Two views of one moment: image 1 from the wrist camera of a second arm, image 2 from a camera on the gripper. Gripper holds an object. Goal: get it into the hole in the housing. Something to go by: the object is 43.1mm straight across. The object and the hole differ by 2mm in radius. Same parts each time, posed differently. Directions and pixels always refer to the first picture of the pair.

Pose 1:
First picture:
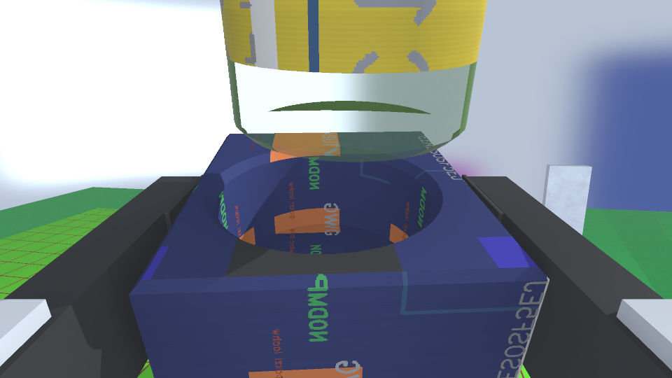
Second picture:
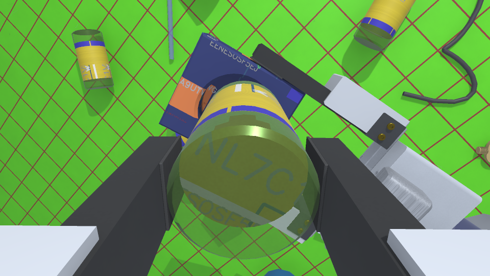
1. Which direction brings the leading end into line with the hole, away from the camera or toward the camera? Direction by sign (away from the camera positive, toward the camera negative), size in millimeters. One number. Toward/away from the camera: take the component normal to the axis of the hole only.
4
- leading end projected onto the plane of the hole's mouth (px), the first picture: x=347, y=193

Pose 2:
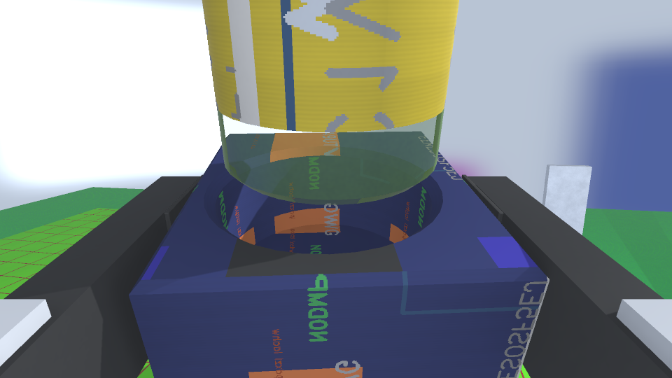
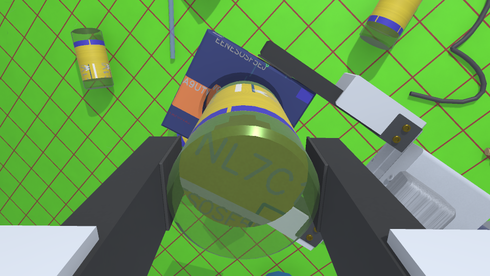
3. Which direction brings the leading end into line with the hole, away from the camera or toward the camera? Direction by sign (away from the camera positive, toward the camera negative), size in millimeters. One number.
1
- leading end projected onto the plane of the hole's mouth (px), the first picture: x=330, y=188

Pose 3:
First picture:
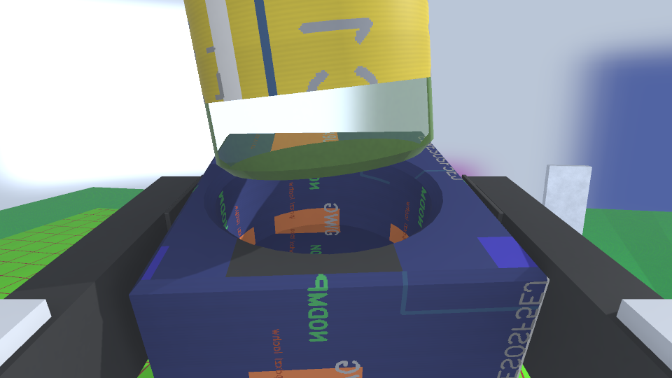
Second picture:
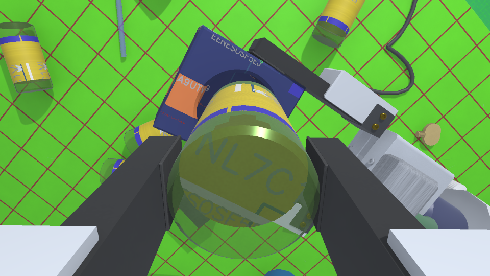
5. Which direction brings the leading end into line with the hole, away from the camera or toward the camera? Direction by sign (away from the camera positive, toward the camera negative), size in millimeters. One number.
3
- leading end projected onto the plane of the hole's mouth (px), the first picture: x=326, y=191

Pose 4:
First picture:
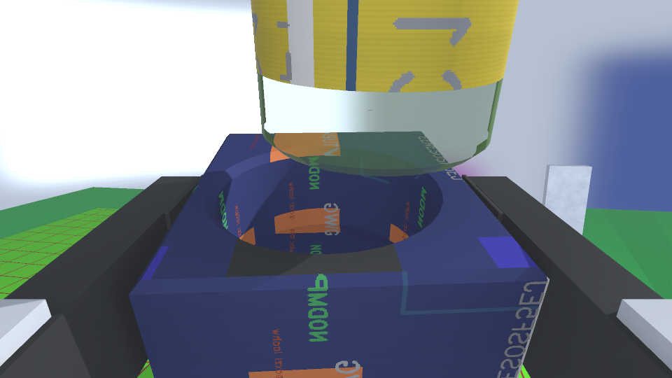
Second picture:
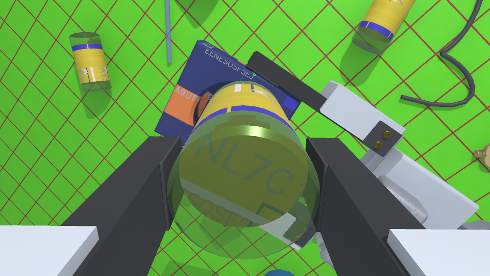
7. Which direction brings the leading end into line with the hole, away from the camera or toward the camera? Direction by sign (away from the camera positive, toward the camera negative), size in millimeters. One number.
3
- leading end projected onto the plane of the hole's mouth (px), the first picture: x=369, y=193

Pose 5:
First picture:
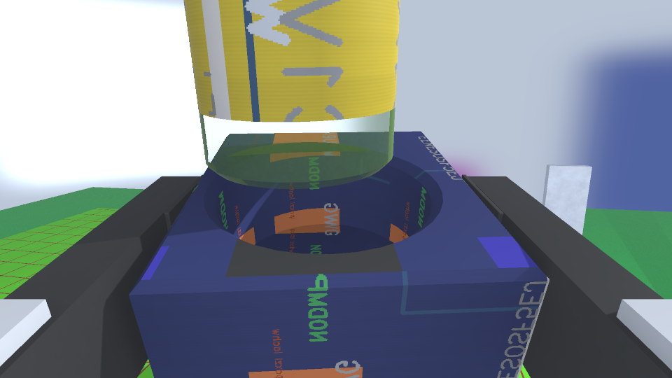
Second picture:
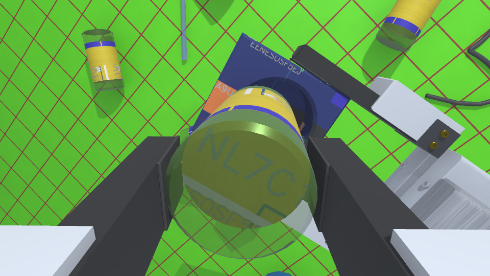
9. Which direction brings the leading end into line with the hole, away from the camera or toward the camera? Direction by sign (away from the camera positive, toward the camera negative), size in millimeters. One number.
-9
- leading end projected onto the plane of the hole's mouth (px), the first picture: x=301, y=170

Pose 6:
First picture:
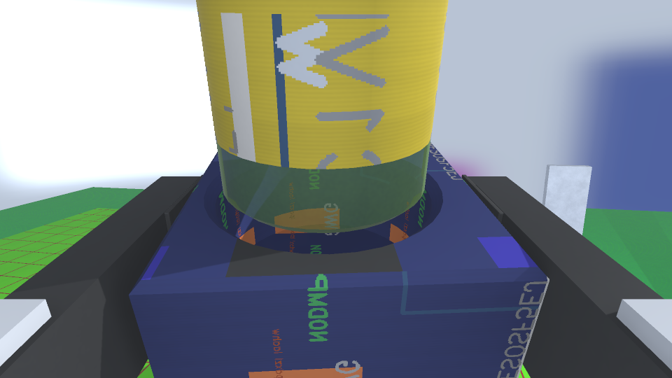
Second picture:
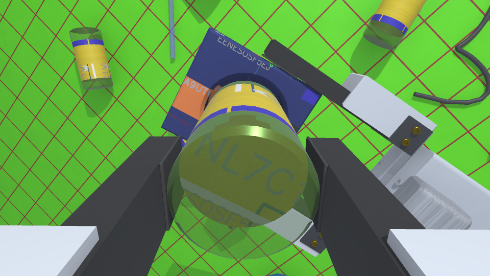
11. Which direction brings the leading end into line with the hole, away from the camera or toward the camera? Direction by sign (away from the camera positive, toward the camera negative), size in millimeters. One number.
0
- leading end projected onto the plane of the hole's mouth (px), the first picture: x=324, y=185
